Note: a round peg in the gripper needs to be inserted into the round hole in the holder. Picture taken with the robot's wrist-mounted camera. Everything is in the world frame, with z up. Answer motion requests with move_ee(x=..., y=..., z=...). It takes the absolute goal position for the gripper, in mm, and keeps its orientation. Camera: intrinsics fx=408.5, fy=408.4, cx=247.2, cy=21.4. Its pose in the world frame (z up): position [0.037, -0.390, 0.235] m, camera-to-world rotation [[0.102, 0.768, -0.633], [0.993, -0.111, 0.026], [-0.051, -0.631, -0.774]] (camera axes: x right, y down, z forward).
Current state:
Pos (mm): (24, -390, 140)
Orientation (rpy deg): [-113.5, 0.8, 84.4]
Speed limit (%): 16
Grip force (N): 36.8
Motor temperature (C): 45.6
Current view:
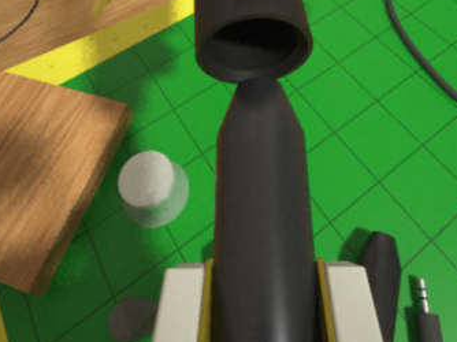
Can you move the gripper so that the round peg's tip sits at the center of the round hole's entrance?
move_ee(x=21, y=-390, z=150)
